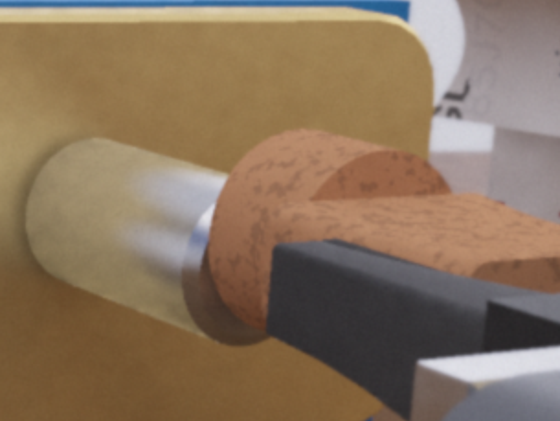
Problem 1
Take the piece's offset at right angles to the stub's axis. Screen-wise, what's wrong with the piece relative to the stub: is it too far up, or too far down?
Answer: It's too far up on the screen.
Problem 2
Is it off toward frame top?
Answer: Yes
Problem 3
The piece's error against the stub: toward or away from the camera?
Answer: Away
